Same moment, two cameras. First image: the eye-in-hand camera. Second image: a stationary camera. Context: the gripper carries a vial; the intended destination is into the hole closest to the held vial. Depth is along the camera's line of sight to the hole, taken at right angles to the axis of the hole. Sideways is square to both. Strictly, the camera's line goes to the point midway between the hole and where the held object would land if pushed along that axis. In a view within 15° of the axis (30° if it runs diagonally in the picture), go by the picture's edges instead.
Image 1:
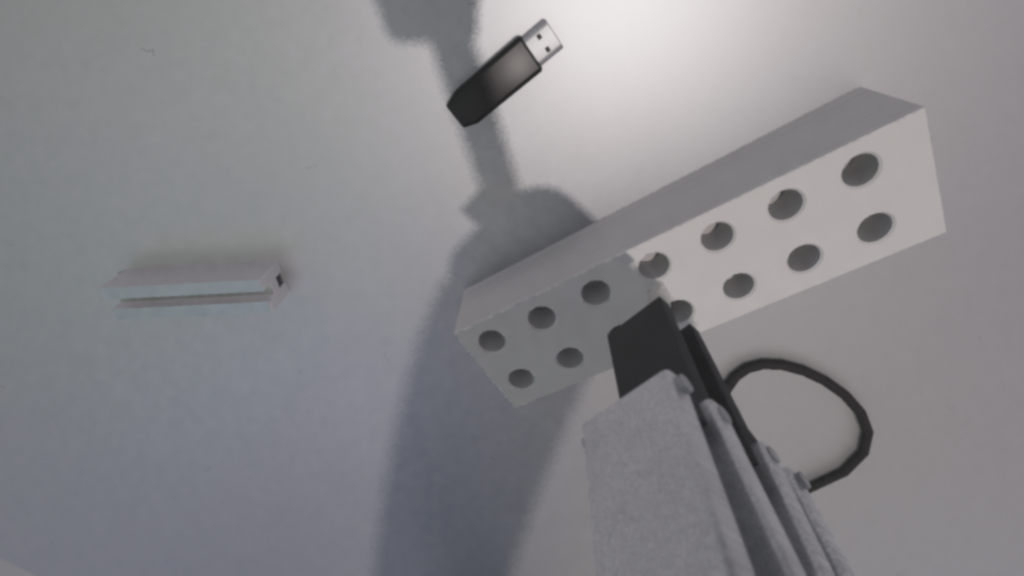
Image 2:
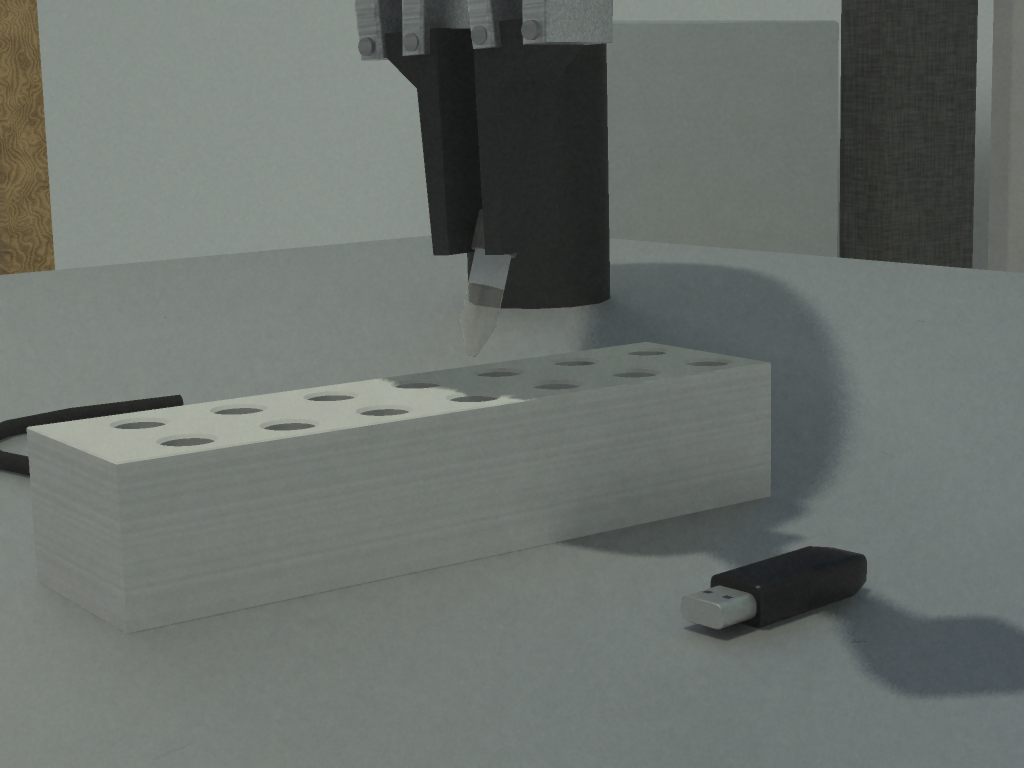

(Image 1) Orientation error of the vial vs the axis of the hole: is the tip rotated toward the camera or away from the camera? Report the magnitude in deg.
Toward, 4 deg

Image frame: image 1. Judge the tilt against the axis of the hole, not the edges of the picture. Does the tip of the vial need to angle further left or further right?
Further left

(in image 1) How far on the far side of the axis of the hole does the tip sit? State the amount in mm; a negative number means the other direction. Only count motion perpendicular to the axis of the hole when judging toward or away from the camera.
1

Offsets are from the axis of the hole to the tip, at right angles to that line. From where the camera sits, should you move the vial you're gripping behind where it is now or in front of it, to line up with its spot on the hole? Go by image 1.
In front
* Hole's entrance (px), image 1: (654, 266)
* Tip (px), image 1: (659, 282)
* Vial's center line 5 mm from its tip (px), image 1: (658, 291)
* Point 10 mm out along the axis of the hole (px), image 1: (659, 279)
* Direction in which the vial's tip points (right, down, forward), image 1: [0.28, -0.66, 0.70]
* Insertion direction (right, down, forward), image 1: [0.04, -0.52, 0.85]
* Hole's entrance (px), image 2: (473, 397)
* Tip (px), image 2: (471, 356)
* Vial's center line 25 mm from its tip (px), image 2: (492, 257)
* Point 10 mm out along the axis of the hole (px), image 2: (472, 357)
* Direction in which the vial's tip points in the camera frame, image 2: [-0.21, 0.98, -0.05]
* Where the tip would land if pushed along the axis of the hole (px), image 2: (472, 396)
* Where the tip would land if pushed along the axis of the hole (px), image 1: (654, 269)

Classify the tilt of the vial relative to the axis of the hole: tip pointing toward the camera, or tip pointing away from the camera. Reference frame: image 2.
Toward
